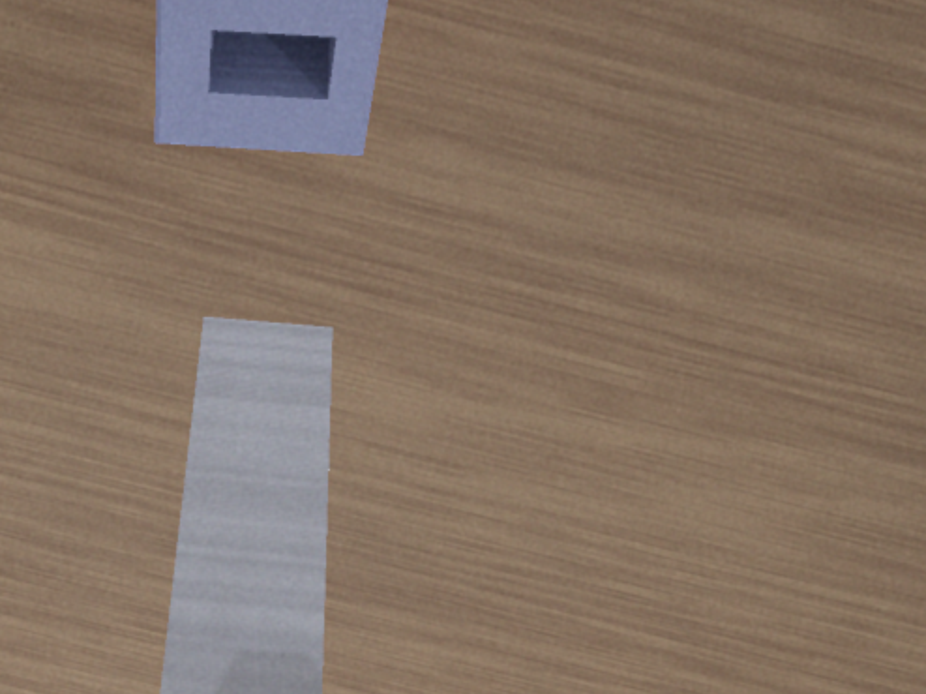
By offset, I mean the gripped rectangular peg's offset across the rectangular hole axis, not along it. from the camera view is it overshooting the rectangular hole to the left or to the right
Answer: to the right
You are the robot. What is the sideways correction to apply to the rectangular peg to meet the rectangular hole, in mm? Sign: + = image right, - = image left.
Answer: -1.0 mm
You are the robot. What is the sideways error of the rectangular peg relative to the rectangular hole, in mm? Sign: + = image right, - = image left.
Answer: +1.0 mm
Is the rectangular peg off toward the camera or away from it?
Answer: away
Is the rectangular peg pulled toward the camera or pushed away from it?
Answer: pushed
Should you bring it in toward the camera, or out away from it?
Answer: In toward the camera
